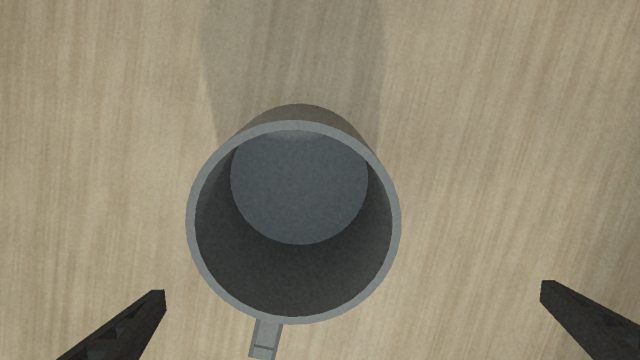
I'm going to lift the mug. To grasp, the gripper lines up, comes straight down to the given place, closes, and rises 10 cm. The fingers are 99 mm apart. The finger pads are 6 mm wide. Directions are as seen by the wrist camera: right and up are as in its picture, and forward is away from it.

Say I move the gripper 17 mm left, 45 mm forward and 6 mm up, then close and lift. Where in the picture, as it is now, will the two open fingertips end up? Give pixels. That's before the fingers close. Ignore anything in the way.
(161, 249) and (434, 243)

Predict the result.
The fingers miss it, and close on air.

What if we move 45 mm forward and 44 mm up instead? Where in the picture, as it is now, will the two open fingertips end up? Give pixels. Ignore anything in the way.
(208, 146) and (479, 141)

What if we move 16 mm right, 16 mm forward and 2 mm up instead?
(238, 278) and (567, 271)
